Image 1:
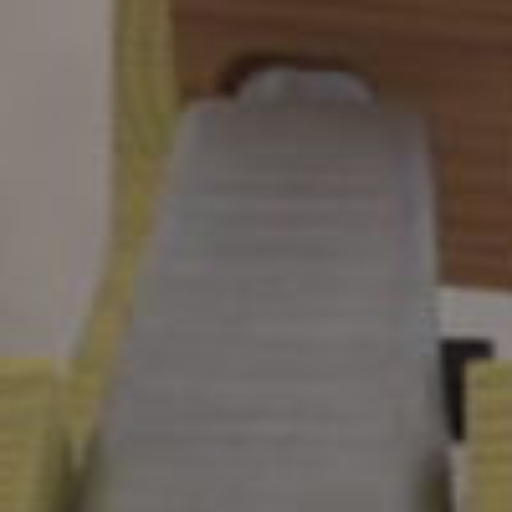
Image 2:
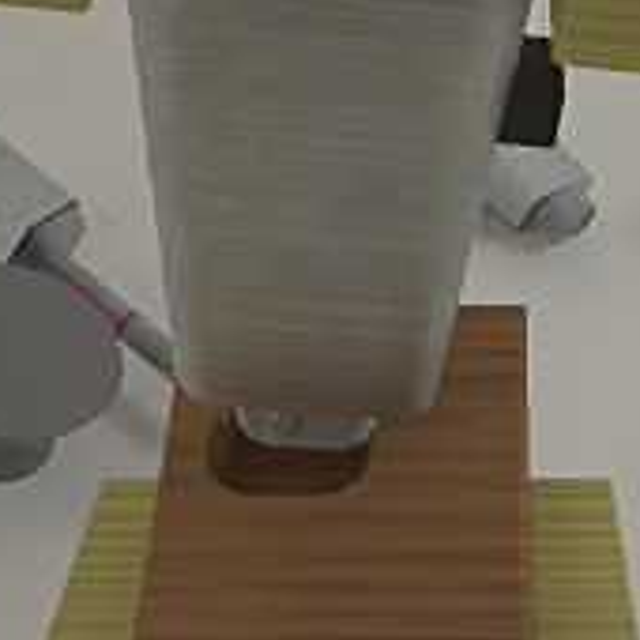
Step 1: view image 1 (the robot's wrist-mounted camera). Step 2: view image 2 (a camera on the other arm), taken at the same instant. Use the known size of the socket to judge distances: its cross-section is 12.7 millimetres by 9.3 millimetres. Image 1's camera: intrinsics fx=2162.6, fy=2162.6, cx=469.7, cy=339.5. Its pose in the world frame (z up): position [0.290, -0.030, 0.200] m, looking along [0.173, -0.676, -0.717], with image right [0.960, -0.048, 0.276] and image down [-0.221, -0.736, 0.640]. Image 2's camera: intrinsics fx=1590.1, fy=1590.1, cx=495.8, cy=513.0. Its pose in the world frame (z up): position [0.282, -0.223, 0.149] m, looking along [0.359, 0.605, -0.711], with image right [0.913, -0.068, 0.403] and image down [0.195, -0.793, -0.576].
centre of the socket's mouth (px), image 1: (295, 103)
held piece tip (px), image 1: (306, 106)
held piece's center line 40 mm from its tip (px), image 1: (272, 447)
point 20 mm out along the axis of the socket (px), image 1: (245, 255)
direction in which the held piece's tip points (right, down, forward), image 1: [0.00, -0.67, 0.74]
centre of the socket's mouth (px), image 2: (289, 446)
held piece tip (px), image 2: (305, 413)
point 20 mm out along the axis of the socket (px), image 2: (260, 270)
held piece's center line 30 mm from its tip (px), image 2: (322, 118)
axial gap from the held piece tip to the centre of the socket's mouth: 2.4 mm
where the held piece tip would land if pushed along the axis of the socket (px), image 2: (308, 432)
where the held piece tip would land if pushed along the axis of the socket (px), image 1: (311, 89)

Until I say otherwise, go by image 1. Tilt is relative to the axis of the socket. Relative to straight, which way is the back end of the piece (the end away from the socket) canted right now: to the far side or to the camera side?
Camera side

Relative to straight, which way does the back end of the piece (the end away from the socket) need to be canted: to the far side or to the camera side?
Far side

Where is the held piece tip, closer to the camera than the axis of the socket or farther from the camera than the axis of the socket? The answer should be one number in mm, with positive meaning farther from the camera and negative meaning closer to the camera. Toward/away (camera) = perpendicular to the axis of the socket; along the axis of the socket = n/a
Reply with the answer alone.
-1.9

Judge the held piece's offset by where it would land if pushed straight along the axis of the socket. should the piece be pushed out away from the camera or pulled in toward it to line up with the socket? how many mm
pushed out away from the camera, 1.9 mm

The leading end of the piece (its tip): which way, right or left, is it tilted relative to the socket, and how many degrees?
Left, 7°

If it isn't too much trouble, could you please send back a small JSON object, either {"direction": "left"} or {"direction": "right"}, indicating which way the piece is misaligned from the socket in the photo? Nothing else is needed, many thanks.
{"direction": "right"}

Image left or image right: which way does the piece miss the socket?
Image right

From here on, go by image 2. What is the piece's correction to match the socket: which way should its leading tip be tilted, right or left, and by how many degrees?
Right, 8 degrees

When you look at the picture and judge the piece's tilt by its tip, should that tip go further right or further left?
The tip should go further right.
